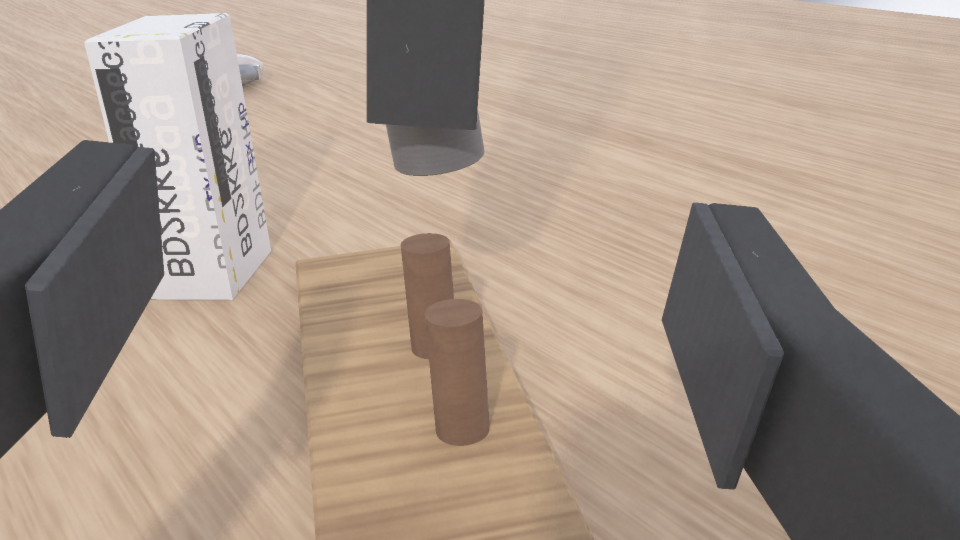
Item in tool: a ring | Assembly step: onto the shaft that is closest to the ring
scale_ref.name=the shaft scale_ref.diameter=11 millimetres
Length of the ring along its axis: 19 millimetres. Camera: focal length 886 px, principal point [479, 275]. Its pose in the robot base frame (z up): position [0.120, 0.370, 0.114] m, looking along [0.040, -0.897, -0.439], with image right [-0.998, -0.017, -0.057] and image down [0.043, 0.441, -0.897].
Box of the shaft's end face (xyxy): [400, 233, 449, 253]
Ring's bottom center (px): [439, 159]

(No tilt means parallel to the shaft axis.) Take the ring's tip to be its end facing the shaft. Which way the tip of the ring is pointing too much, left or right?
It points too much to the right.

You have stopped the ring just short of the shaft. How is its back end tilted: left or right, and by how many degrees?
Left, 5.3°
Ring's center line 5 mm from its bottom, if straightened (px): [437, 137]

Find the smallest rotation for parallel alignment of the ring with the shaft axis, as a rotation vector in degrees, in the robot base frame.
[0, -5, 0]
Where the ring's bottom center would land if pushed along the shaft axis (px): [446, 242]

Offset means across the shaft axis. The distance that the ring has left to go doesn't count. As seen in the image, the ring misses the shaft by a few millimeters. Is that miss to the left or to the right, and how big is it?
To the right, 4.7 mm

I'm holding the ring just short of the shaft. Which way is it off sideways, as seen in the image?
Right.

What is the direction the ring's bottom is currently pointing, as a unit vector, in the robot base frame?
[-0.09, 0.00, -1.00]
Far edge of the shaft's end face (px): [424, 233]
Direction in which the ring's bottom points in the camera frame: [0.15, 0.89, 0.43]

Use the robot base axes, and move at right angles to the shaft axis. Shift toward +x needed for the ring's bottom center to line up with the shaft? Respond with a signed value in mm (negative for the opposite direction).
4.8
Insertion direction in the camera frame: [0.06, 0.90, 0.44]
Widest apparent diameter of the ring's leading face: 91 px
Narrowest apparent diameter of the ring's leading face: 29 px
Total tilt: 5.3°
